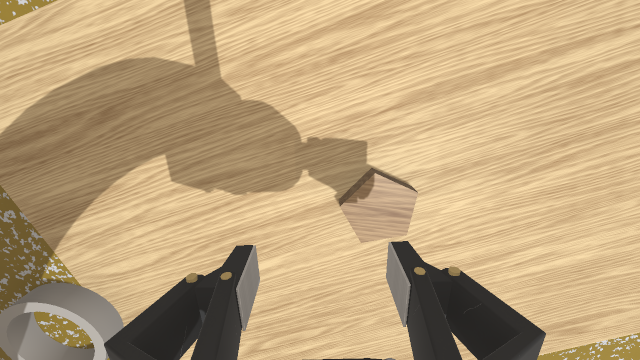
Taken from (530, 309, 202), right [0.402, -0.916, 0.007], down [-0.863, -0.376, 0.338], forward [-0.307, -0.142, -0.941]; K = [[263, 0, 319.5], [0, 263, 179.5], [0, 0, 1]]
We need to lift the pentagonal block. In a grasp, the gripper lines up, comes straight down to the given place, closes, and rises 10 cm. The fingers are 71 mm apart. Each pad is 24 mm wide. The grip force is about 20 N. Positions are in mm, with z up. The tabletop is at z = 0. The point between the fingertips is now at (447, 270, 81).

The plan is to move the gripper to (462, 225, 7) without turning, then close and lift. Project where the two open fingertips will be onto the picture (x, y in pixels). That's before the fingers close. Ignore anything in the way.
(335, 211) and (422, 209)

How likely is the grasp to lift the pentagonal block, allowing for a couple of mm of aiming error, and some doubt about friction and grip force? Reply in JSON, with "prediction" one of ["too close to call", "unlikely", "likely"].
{"prediction": "likely"}
